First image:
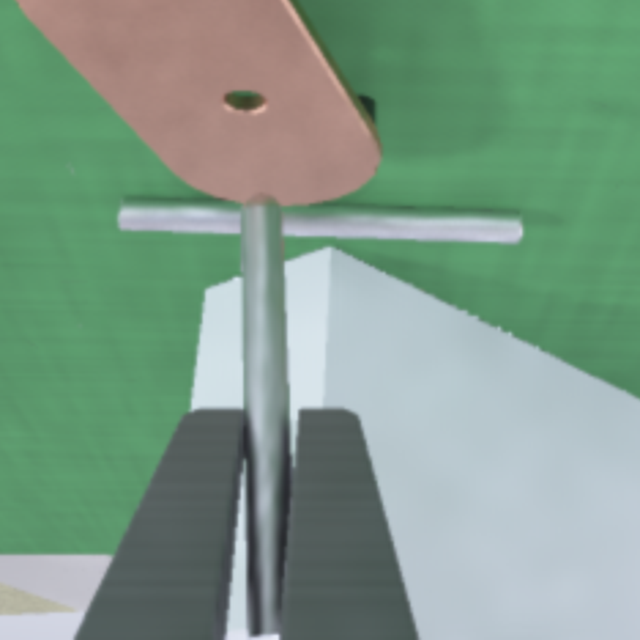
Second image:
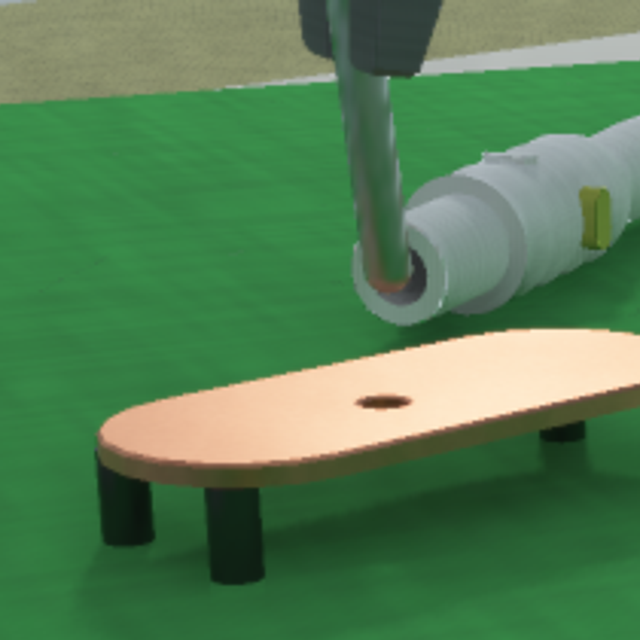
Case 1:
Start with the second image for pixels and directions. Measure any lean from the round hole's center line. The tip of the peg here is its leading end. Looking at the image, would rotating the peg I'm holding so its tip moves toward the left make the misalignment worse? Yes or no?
No

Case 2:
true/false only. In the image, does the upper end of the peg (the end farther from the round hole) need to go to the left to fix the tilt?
false

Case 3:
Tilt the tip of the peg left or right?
Left

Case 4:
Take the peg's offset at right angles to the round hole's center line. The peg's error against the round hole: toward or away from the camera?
Toward

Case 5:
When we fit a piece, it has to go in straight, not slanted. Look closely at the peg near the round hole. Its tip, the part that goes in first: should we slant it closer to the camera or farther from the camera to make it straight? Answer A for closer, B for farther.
A

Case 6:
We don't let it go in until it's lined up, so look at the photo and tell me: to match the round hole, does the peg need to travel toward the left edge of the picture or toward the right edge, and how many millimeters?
Toward the left edge, 1.2 mm
